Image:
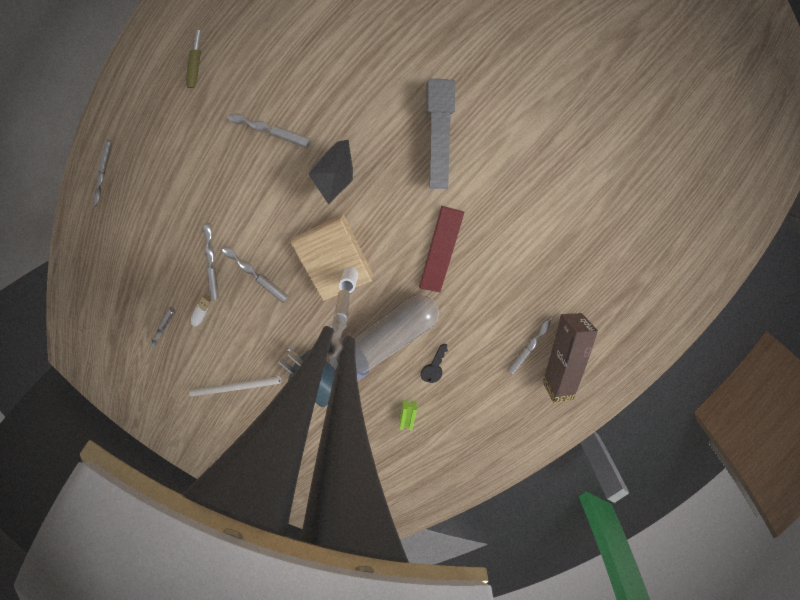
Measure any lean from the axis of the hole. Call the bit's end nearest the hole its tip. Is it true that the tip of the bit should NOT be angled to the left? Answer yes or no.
yes
